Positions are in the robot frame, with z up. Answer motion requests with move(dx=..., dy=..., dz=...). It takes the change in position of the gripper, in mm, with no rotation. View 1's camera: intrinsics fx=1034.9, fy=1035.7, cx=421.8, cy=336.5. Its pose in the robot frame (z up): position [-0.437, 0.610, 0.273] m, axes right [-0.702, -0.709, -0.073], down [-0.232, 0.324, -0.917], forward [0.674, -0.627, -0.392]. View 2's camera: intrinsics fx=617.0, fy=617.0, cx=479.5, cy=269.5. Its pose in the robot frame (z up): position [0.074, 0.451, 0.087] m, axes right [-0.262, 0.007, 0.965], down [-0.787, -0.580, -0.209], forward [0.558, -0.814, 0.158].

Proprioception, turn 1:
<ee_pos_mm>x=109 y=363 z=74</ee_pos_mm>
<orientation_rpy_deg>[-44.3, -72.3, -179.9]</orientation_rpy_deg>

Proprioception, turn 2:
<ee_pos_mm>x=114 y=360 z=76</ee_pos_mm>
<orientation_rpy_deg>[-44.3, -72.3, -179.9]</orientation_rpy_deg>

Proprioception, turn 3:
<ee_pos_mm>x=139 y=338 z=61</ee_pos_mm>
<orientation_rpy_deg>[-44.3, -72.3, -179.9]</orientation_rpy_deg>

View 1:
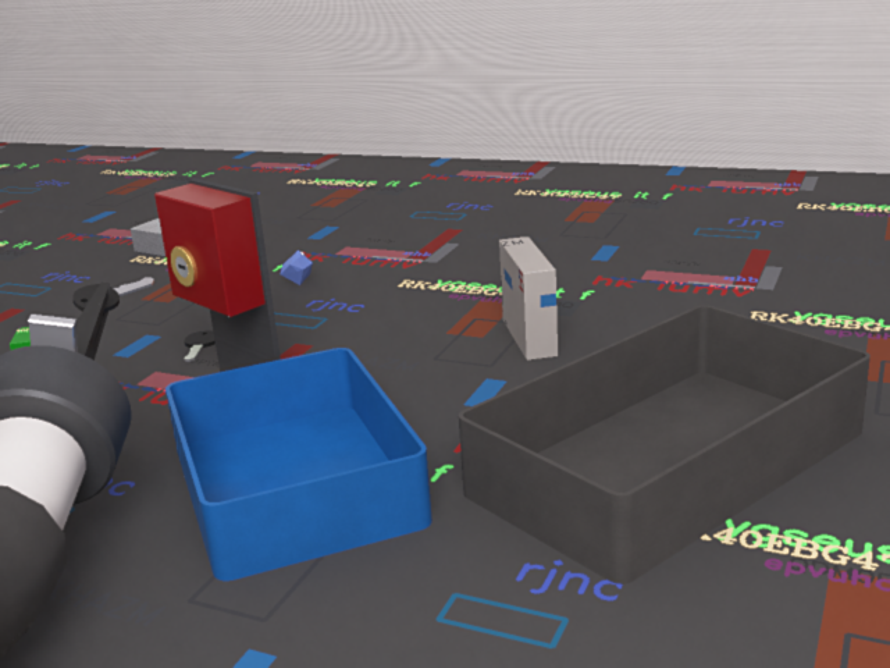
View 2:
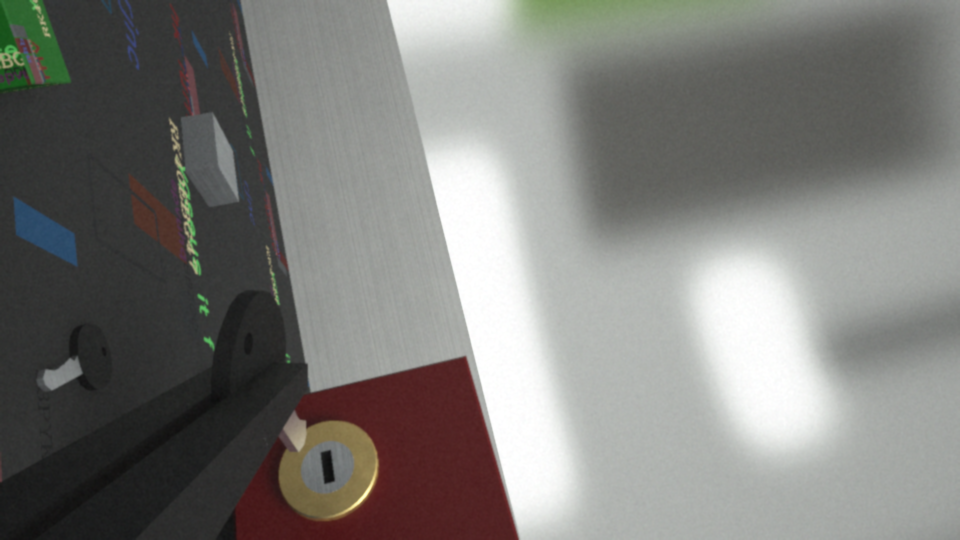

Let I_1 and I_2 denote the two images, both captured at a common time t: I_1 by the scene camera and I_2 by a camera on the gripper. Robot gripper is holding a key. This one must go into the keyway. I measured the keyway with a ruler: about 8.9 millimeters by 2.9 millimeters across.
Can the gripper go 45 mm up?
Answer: move(dx=0, dy=0, dz=45)

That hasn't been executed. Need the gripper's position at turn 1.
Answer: x=109 y=363 z=74

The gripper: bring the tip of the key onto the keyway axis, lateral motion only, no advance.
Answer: move(dx=0, dy=0, dz=2)
